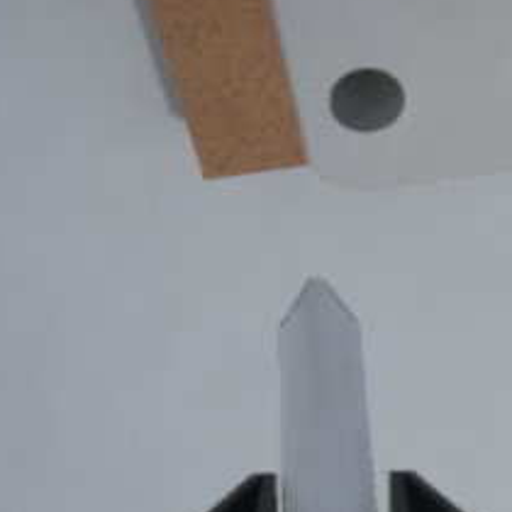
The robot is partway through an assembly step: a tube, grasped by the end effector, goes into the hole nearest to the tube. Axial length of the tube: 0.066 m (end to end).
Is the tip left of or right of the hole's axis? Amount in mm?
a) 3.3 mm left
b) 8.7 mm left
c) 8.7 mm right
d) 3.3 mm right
b
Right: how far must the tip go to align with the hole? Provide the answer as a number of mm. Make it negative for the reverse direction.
8.7
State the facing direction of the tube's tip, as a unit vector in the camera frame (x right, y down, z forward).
[-0.03, -0.74, 0.67]
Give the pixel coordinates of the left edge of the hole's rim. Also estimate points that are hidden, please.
(328, 102)
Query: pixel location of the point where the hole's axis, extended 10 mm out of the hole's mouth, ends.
(368, 137)
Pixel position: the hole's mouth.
(366, 101)
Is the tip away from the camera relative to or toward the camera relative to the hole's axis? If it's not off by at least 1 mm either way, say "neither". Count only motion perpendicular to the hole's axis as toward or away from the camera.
Away
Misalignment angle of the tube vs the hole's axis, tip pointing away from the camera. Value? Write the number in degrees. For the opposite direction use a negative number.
1
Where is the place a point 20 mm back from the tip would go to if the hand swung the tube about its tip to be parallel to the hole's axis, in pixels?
(315, 380)
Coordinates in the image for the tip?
(316, 284)
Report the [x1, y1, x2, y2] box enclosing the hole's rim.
[328, 68, 404, 132]
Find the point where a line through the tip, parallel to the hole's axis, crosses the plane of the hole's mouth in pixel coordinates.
(316, 142)
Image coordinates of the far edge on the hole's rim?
(366, 132)
